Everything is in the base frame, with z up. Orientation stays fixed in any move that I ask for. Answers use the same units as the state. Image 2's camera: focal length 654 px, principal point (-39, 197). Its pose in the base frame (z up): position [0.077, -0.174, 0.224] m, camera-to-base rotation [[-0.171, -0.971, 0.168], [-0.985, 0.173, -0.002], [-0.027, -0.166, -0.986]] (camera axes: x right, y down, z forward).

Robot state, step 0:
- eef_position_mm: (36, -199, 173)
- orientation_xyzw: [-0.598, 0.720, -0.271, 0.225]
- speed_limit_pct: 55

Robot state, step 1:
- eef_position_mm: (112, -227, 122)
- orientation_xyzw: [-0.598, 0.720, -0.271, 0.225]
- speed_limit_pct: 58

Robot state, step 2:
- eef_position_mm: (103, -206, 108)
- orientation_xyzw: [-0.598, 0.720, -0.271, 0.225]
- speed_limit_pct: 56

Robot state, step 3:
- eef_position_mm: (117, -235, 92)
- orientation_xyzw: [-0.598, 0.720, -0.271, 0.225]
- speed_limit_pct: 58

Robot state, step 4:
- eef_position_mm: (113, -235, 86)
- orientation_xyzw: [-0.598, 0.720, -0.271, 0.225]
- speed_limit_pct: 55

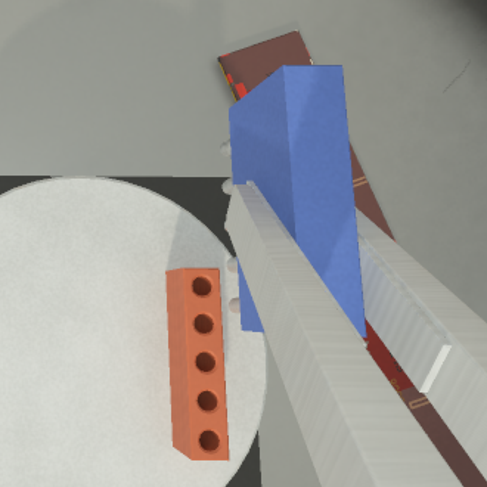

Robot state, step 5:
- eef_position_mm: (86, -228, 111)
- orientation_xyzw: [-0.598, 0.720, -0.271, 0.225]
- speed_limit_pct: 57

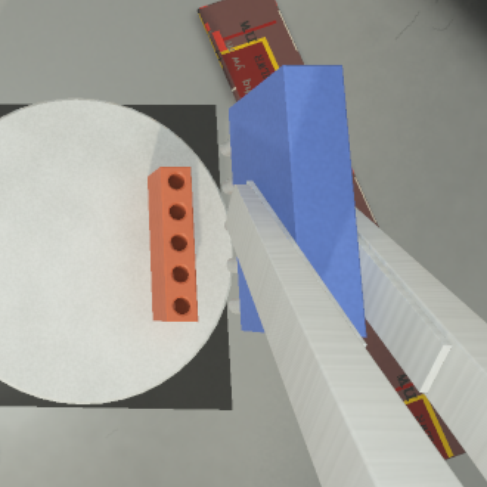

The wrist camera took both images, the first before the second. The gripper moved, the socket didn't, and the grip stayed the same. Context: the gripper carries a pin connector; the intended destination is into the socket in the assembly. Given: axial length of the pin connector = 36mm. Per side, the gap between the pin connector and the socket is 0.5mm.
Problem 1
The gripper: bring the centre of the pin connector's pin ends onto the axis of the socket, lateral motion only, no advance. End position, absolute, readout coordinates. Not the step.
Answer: (86, -228, 111)
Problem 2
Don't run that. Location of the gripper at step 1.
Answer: (112, -227, 122)
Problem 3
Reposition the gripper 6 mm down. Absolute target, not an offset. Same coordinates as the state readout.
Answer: (86, -228, 105)
